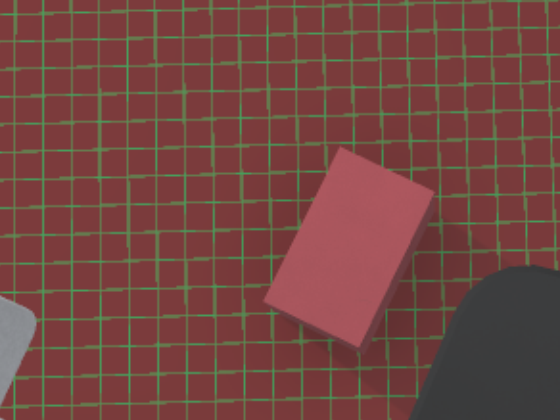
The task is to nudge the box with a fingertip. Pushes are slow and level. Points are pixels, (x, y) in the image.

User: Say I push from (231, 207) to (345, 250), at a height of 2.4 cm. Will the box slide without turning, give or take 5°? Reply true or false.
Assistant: true
